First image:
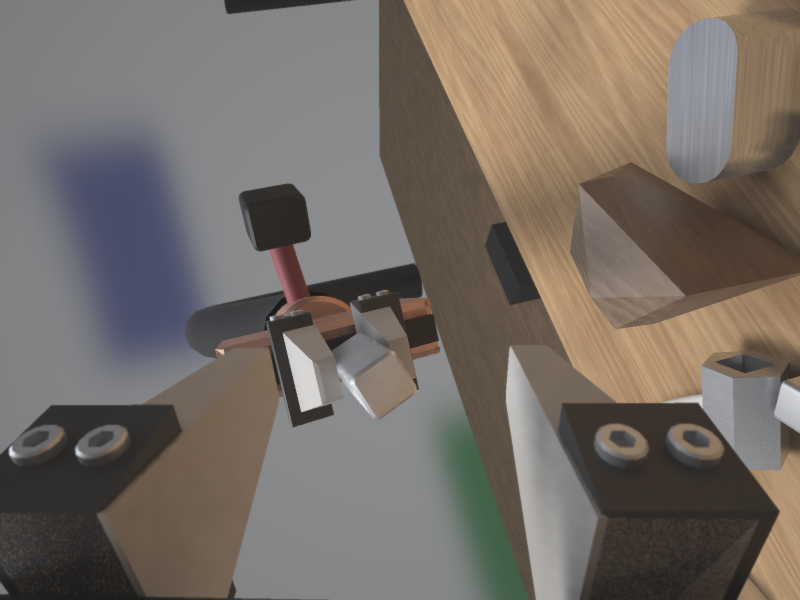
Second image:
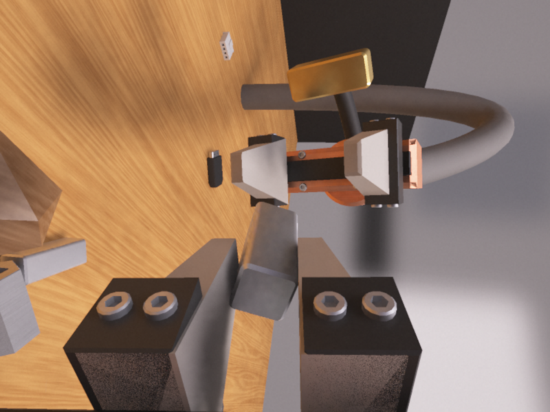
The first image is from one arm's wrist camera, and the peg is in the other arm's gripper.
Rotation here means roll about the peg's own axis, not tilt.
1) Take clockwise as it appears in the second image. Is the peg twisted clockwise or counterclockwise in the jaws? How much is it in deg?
Clockwise, 20 degrees
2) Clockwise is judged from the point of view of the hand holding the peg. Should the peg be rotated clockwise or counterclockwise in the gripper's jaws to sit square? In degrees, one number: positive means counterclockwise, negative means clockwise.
20
